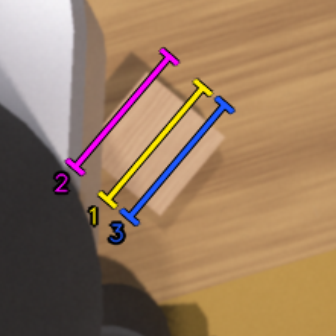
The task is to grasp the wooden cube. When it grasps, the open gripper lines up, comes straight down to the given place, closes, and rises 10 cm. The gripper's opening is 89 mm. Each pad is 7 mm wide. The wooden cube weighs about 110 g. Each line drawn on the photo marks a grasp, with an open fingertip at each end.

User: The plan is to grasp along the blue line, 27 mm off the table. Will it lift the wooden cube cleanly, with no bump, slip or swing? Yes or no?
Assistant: Yes
